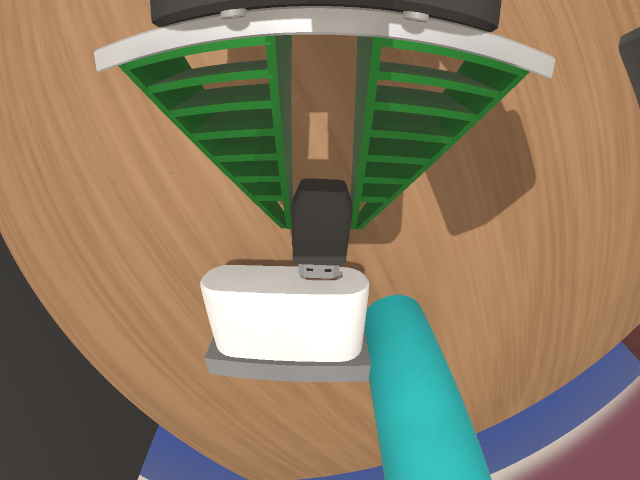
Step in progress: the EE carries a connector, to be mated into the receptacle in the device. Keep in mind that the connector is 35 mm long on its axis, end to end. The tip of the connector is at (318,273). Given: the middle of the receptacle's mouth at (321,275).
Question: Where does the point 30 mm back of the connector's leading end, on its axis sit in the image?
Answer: (322,200)

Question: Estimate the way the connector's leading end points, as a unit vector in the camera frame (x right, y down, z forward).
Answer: [-0.06, 0.77, 0.64]

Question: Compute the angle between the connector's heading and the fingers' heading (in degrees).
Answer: 3°

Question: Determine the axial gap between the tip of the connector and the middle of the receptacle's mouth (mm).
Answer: 2.4 mm

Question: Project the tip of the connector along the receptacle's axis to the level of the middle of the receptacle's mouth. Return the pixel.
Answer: (318,279)

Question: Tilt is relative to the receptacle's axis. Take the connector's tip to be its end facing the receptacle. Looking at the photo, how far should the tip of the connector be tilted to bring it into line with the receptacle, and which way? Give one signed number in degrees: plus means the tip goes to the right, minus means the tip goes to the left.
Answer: 2°

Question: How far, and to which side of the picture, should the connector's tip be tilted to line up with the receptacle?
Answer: 2° to the right

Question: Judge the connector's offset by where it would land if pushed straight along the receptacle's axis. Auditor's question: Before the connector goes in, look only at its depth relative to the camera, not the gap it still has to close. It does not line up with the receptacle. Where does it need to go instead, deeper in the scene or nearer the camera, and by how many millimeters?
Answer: Deeper in the scene, 2.6 mm

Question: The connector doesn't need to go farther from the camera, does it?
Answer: Yes, it does.

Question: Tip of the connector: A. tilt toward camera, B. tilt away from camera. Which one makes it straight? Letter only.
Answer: A

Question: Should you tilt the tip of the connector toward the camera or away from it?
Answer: toward

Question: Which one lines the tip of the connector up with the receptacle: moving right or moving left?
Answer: Right

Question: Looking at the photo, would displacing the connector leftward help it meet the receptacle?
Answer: No
